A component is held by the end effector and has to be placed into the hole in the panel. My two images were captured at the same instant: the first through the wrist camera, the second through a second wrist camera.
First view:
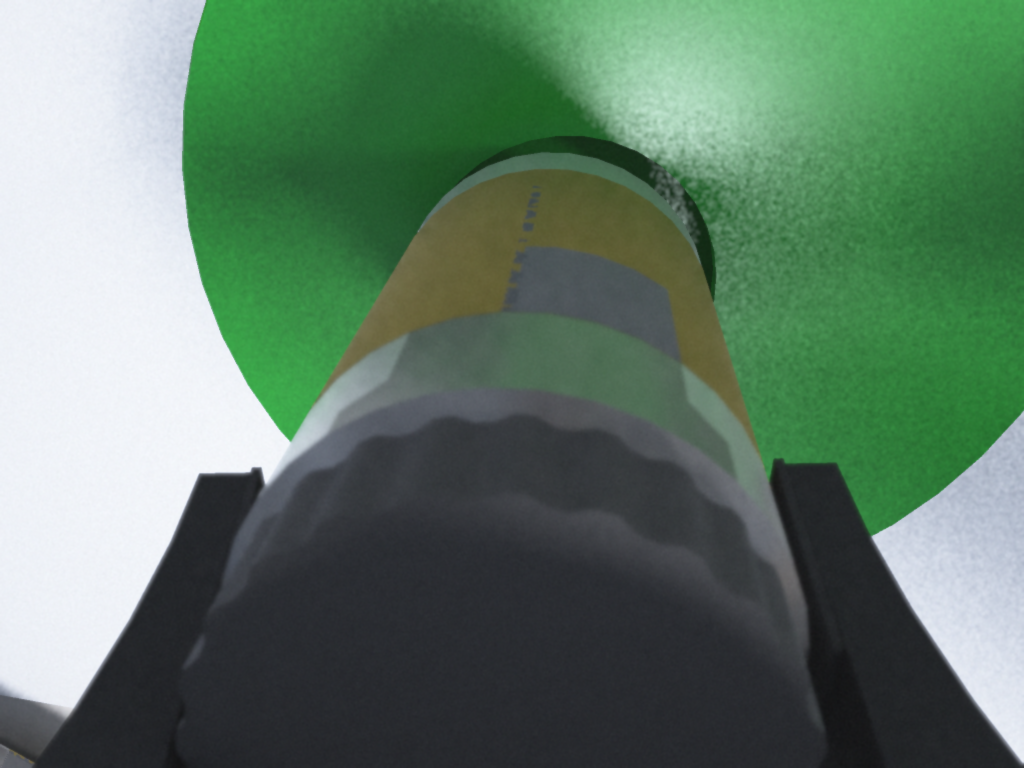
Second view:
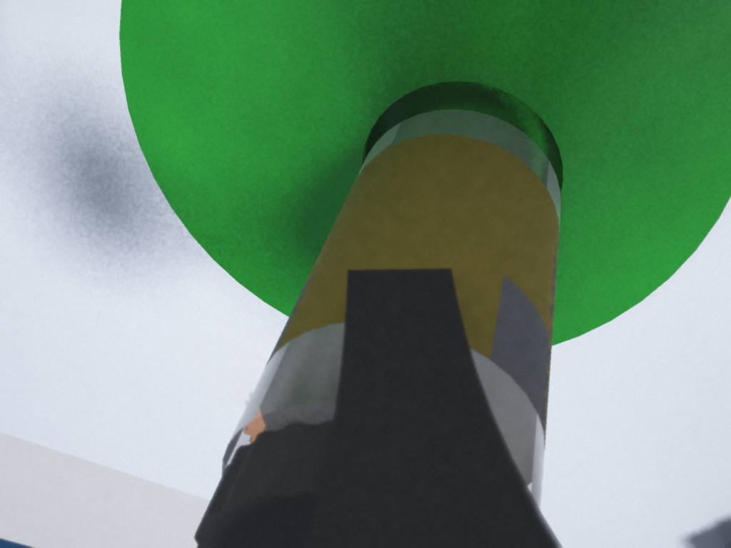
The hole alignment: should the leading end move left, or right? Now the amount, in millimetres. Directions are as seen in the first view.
right, 2.5 mm

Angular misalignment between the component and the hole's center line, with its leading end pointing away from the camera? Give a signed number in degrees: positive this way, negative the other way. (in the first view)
0.7

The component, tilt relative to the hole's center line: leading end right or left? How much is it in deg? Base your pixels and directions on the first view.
right, 2.5°

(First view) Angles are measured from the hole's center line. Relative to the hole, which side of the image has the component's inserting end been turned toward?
Right
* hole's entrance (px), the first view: (566, 285)
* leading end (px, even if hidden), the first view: (552, 300)
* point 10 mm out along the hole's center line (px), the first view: (567, 305)
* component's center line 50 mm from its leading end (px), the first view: (536, 429)
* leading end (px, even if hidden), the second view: (458, 198)
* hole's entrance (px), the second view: (459, 177)
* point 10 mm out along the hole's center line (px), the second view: (454, 196)
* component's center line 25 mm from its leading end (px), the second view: (442, 255)
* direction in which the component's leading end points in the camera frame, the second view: [0.24, -0.61, 0.76]
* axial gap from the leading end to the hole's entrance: 6.2 mm
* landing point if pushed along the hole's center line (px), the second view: (461, 186)
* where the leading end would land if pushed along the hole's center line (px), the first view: (552, 288)
